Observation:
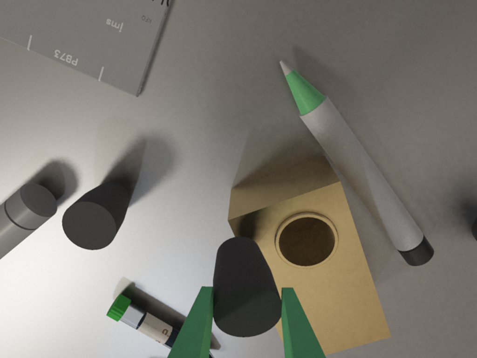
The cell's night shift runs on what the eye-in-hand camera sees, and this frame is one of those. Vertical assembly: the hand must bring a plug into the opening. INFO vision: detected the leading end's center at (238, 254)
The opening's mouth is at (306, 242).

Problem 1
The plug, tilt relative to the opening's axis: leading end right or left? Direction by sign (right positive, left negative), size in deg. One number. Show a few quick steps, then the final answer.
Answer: Leading end at (238, 254)
20 mm back along its center line: (245, 297)
If it were straight, that would be at (236, 291)
The difference has a component of 7.9 px right
At about 3.43 px/mm, that's 7.9 / 3.43 = 2.3 mm
Its tail end leans asin(2.3 / 20) = 7° that way, so its leading end points left
Answer: -7

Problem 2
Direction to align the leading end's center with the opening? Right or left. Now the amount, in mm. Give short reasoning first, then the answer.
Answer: Leading end at (238, 254), opening at (306, 242)
Gap along the axis ≈ 5.9 mm
Pushed straight in, it lands at (238, 245)
Its miss has a component of 67.9 px left
Scale that way ≈ 2.87 px/mm
Offset = 67.9 / 2.87 = 23.7 mm
Answer: 23.7 mm right

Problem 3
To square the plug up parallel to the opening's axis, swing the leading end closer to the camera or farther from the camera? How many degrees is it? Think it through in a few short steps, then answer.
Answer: If it were straight, the plug would be seen about 32° from end-on
It's seen about 39° from end-on
Its tail end leans 39 - 32 = 7° farther from the camera, so its leading end points closer to the camera
Answer: 7° farther
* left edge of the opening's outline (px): (278, 245)
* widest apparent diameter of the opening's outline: 57 px
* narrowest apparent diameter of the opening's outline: 49 px
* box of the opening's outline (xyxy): [278, 217, 334, 266]
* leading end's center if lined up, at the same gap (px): (309, 251)
